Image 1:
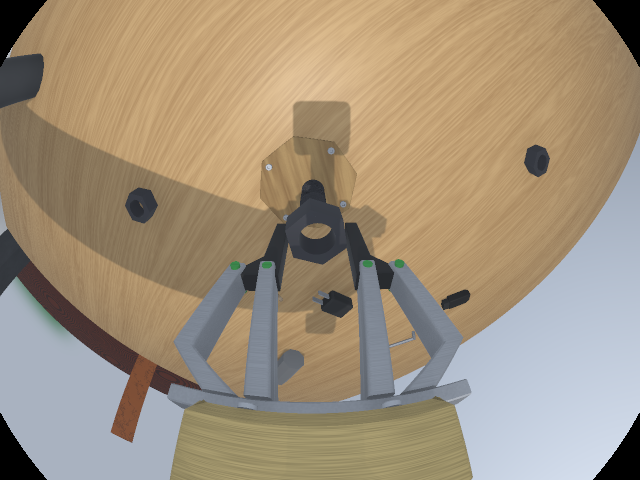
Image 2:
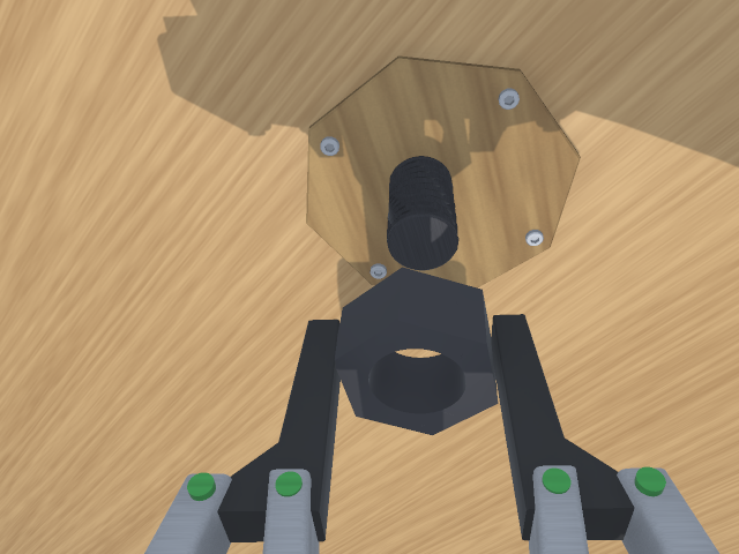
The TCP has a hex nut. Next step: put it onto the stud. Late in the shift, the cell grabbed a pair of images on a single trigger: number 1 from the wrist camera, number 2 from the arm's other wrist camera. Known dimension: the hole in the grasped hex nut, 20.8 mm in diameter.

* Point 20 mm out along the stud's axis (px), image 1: (313, 216)
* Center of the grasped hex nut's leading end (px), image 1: (315, 224)
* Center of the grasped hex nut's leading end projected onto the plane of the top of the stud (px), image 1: (315, 204)
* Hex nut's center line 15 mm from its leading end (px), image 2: (417, 375)
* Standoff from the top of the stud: 32.0 mm
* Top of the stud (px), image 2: (422, 244)
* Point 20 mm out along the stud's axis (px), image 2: (423, 292)

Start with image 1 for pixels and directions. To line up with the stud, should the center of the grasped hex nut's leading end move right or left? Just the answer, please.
Left
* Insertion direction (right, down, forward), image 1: [-0.03, -0.54, 0.84]
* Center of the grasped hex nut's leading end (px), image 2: (418, 327)

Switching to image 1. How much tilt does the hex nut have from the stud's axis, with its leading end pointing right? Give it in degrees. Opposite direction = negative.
-2

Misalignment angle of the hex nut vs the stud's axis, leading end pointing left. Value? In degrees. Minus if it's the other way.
2
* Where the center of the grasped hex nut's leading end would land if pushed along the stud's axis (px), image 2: (417, 245)

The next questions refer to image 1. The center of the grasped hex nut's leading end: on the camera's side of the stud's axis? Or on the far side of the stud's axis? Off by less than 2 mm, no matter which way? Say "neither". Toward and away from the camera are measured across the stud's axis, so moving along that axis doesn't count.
neither

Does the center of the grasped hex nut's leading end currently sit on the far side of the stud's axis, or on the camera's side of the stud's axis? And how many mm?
Camera's side, 0.4 mm
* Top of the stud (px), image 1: (313, 204)
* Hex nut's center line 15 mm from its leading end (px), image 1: (317, 237)
